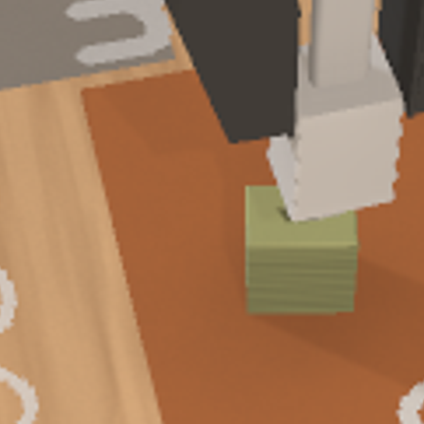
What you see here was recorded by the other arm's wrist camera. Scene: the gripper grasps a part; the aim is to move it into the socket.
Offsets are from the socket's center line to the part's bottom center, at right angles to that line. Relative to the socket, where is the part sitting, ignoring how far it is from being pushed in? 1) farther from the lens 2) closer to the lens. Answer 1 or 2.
2
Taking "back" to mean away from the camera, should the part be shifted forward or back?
back
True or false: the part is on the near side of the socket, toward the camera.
True
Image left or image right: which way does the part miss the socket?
Image right
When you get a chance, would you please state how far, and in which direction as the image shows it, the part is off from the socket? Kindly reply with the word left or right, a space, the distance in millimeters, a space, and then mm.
right 3 mm
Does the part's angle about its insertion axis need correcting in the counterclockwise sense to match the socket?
No.
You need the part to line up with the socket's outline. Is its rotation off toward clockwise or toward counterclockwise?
It's off toward counterclockwise.
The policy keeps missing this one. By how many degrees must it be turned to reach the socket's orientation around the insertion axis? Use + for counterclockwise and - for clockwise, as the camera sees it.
-14°
